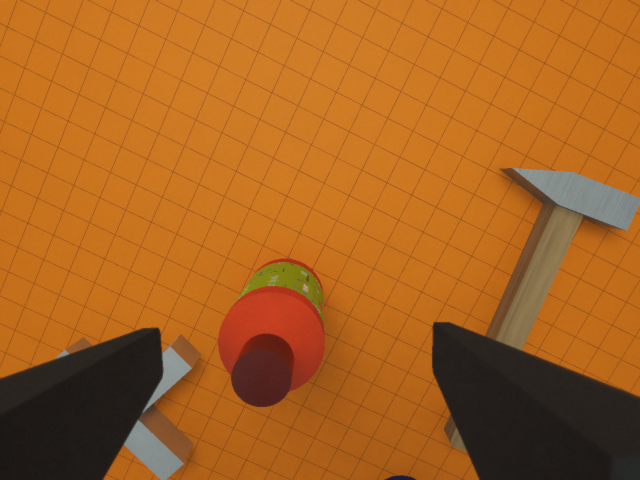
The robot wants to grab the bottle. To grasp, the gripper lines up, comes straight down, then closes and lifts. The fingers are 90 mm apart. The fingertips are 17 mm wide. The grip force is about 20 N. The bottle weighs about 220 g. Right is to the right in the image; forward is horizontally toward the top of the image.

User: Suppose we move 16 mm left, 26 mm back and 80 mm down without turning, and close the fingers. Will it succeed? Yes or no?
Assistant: Yes
